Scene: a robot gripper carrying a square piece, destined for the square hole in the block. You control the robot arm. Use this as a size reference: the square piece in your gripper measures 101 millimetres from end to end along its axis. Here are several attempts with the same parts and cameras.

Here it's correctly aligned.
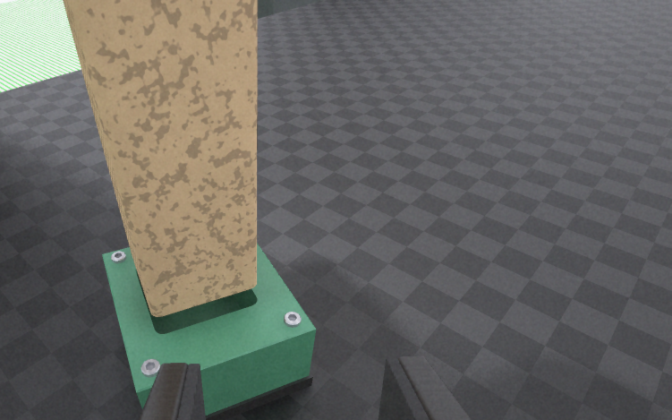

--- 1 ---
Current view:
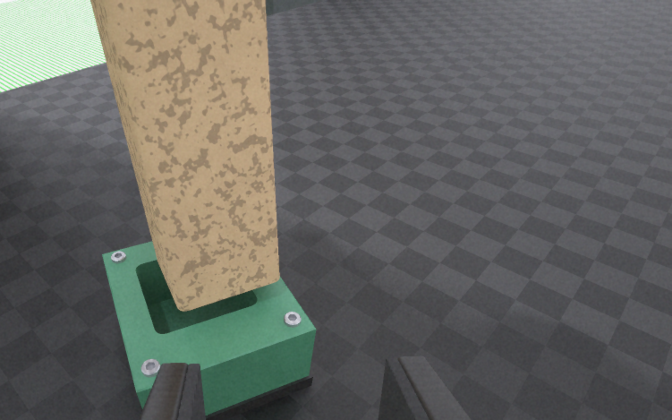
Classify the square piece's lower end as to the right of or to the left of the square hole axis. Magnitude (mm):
right, 7.8 mm

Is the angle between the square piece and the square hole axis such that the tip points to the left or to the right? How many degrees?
right, 3°

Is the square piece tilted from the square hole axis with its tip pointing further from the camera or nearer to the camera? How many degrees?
nearer, 8°
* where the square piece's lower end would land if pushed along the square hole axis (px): [216, 277]

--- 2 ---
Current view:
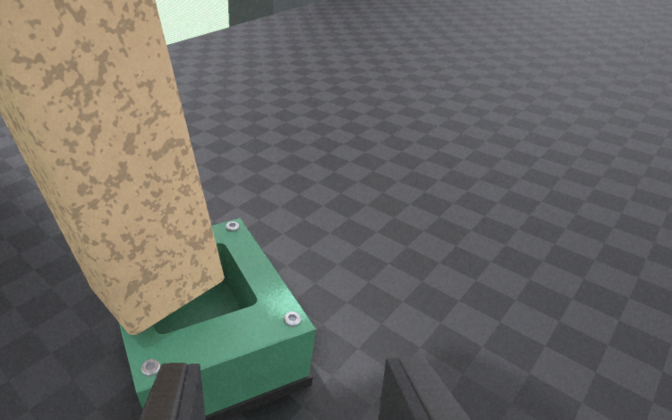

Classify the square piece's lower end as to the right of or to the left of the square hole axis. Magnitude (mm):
left, 12.3 mm

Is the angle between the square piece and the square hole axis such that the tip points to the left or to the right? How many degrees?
right, 7°

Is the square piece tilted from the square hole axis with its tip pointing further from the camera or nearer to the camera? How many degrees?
nearer, 6°
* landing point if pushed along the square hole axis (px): [158, 294]

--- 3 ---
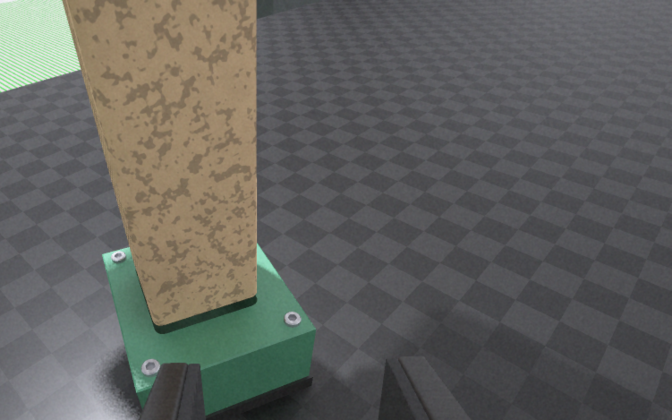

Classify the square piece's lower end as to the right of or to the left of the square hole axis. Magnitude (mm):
0.0 mm

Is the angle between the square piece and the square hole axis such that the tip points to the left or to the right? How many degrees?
0°

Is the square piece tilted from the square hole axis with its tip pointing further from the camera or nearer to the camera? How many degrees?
0°
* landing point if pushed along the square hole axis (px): [193, 283]
